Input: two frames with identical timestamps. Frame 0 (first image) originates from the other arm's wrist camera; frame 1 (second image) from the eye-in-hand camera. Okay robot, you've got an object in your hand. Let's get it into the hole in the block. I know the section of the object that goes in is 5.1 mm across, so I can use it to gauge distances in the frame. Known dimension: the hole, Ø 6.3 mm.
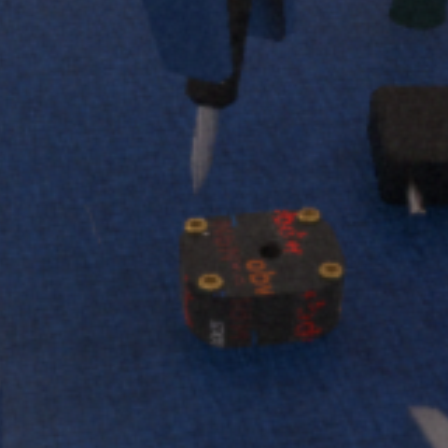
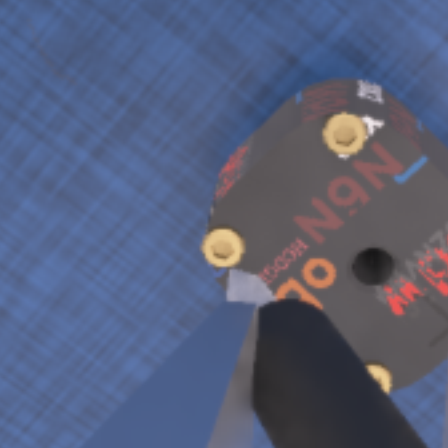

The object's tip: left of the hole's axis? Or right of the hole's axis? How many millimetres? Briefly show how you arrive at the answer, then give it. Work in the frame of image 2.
Tip at [232, 271], hole at [373, 269]
Gap along the axis ≈ 23.8 mm
Pushed straight in, it lands at [243, 202]
Its miss has a component of 132.4 px left
Scale that way ≈ 6.83 px/mm
Offset = 132.4 / 6.83 = 19.4 mm
Answer: left, 19.4 mm
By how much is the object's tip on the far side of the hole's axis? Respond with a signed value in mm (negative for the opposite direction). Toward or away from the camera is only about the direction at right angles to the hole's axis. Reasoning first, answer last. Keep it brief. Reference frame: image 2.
Image 2: tip at [232, 271], hole at [373, 269]
Image 1: tip at [196, 194], hole at [270, 249]
Let g be the gap along the axis, d the offset away from image 2's camera, and s the offset to the right in image 2
s ≈ -19.4 mm
In image 2 it looks -1.0 mm out along the axis: 0.42 g + 0.9 d + 0.11 s = -1.0
In image 1 it looks 12.6 mm out along the axis: 0.8 g - 0.33 d + 0.5 s = 12.6
Solving: g = 23.8 mm, d = -9.9 mm
Answer: -9.9
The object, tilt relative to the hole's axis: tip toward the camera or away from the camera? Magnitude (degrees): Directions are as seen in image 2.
away, 3°
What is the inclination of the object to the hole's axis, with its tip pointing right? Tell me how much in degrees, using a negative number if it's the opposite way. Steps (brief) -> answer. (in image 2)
Tip at [232, 271]
30 mm back along its center line: [297, 370]
If it were straight, that would be at [213, 387]
The difference has a component of 83.1 px right
At about 9.28 px/mm, that's 83.1 / 9.28 = 9.0 mm
Its back end leans asin(9.0 / 30) = 17° that way, so its tip points left
Answer: -17
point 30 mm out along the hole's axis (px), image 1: [276, 152]
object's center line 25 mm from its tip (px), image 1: [211, 92]
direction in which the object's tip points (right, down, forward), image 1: [-0.13, 0.89, 0.44]
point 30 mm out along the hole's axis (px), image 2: [380, 367]
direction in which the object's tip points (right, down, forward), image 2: [-0.30, -0.34, 0.89]
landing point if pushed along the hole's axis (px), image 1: [196, 270]
